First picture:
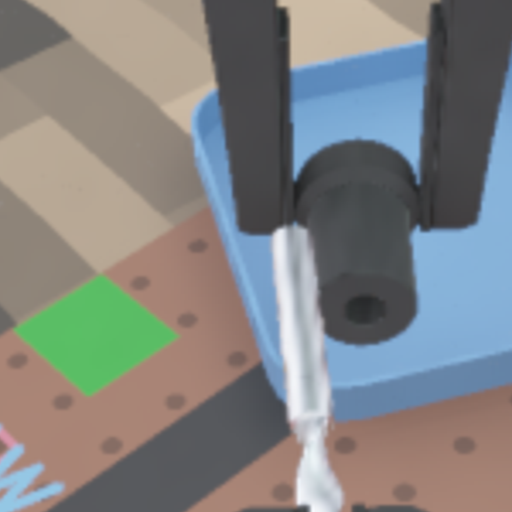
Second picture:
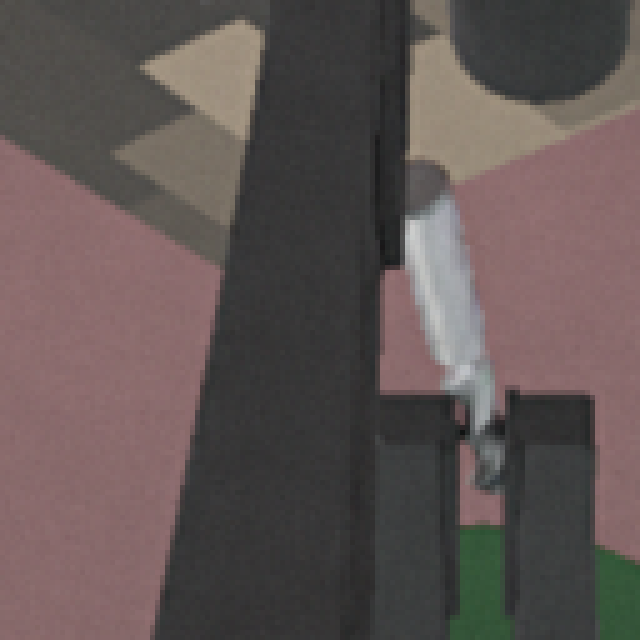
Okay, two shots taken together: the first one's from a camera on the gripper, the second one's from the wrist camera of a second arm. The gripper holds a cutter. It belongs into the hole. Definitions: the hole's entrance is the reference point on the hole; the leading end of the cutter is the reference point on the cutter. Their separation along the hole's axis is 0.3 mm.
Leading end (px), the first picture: [291, 237]
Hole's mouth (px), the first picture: [364, 310]
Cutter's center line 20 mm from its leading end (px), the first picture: [306, 375]
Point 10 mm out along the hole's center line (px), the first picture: [369, 371]
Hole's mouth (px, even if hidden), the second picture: [540, 32]
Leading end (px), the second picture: [417, 185]
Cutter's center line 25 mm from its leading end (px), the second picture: [455, 331]
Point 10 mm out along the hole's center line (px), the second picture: [541, 109]
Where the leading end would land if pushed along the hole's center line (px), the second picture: [417, 182]
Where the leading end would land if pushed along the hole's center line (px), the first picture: [291, 235]
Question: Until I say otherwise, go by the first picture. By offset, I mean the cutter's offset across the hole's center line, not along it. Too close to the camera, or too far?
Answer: Too close.
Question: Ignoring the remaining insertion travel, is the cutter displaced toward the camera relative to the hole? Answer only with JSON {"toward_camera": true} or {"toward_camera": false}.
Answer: {"toward_camera": true}
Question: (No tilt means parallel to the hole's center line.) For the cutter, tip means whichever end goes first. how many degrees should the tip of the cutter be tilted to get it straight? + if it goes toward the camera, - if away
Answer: -5°
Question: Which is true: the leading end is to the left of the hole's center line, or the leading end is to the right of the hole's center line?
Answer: Left
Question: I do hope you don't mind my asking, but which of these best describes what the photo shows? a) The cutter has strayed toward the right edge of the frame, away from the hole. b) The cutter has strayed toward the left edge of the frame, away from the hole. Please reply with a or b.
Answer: b
